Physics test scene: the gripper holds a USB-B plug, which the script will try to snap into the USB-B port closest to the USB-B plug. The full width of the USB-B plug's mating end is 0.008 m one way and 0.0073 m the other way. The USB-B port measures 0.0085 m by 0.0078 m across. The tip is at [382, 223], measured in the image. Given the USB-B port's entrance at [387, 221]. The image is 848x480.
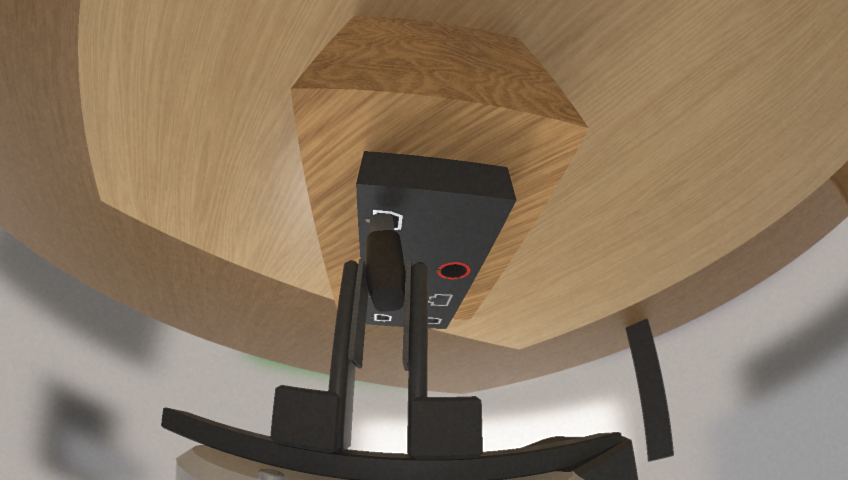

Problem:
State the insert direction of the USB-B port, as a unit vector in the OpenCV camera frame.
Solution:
[0.00, -0.80, 0.60]
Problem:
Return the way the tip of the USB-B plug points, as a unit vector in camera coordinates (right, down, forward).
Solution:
[-0.15, -0.59, 0.79]
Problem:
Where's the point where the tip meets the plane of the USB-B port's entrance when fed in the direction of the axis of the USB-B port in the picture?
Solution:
[383, 214]
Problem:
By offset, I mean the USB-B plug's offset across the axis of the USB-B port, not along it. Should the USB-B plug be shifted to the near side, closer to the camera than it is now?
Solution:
No
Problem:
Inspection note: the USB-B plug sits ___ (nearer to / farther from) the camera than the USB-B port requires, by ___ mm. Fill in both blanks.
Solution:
Nearer to, 3 mm
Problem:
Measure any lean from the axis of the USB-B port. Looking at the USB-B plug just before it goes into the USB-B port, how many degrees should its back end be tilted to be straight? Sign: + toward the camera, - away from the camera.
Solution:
-18°
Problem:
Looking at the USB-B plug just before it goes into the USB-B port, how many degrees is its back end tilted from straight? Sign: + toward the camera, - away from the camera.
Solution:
+18°
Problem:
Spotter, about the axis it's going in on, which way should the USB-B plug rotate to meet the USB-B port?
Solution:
Clockwise
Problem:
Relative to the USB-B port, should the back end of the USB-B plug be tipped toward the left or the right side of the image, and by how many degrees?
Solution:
Toward the left side, 6 degrees
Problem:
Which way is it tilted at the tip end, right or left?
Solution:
left
